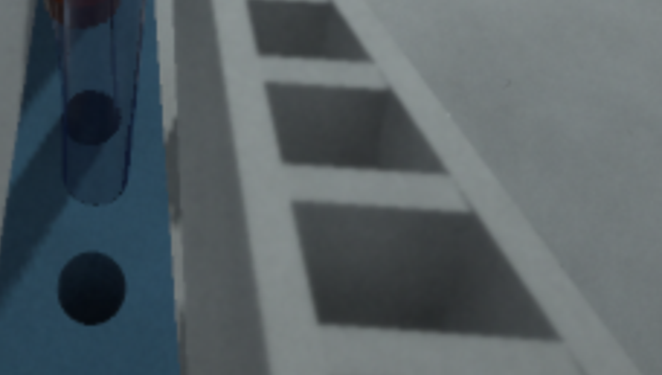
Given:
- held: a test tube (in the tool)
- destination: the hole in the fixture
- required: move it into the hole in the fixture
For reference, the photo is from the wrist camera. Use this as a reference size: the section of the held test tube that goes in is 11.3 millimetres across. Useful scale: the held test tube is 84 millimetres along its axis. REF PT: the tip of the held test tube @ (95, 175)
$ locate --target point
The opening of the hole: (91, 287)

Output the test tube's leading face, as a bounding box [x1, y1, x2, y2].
[65, 147, 125, 205]
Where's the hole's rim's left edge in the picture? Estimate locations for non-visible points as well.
(56, 291)
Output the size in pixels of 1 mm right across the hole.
5.6
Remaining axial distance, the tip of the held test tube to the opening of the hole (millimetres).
26 mm
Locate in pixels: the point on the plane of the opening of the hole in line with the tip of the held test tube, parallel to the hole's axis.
(100, 244)
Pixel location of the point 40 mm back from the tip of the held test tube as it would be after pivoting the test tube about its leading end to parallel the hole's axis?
(84, 34)
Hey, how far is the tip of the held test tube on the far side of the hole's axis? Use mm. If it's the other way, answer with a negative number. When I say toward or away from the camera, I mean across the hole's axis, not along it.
7
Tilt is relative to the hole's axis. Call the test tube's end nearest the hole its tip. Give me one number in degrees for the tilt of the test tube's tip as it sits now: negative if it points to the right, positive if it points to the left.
+4°
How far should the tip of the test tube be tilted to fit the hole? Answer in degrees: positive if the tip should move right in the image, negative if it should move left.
+4°
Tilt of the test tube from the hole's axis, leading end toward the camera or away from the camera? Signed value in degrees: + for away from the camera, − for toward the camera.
-1
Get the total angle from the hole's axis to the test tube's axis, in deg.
4°
